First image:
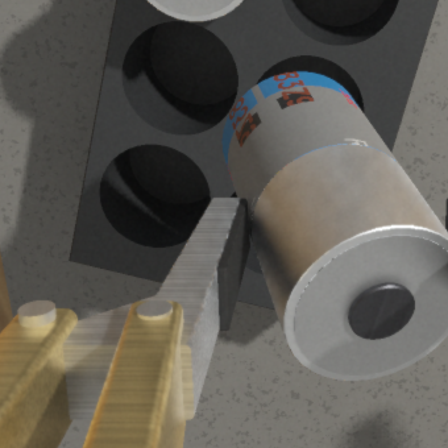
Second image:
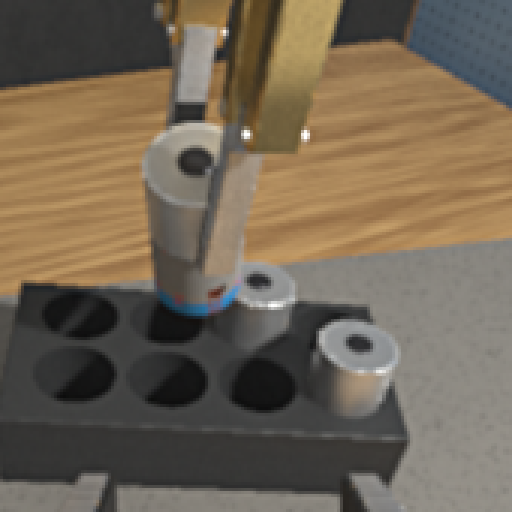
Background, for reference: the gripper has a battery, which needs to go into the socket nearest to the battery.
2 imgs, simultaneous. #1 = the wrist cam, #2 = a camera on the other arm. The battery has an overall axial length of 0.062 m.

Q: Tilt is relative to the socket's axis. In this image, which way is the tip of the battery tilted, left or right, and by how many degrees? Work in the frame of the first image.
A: Left, 17 degrees
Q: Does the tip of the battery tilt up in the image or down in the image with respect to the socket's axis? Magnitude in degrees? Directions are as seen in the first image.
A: up, 12°
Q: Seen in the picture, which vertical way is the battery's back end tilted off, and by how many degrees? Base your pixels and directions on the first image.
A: Down, 12°
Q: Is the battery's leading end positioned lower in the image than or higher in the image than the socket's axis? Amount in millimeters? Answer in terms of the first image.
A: higher, 7.5 mm
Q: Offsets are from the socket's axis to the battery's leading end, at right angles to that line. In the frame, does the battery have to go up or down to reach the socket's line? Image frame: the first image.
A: It has to go down in the frame.
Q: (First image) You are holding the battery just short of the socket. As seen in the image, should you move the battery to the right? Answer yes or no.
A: Yes
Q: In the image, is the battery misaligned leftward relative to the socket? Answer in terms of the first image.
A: Yes
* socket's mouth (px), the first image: [306, 112]
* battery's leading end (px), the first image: [292, 136]
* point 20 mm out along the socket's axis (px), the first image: [304, 131]
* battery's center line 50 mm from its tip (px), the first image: [359, 268]
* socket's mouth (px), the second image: [167, 378]
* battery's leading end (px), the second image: [196, 278]
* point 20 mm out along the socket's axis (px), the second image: [172, 342]
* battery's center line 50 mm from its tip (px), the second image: [195, 187]
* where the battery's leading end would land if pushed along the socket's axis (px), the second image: [183, 373]
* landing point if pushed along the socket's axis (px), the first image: [300, 87]
